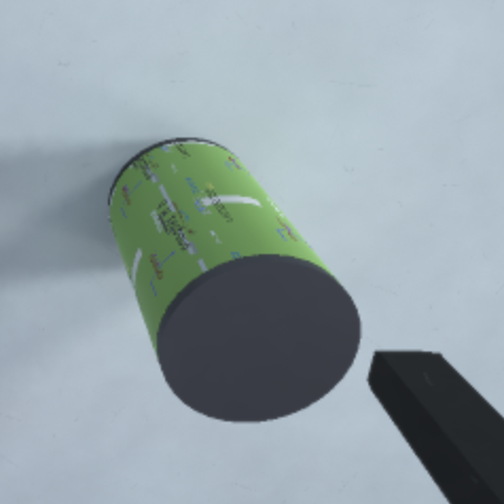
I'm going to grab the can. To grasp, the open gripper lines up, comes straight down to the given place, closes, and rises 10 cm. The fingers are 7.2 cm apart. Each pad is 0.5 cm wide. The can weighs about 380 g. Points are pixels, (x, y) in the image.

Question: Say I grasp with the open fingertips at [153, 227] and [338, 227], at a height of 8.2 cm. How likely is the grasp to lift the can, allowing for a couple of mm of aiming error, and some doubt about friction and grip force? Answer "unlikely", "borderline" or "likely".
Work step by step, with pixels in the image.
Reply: Way in: clear.
The fingers overlap it by 2.8 cm from their tips.
They meet a corner or a slope.
That's too steep for friction to hold.
Answer: unlikely
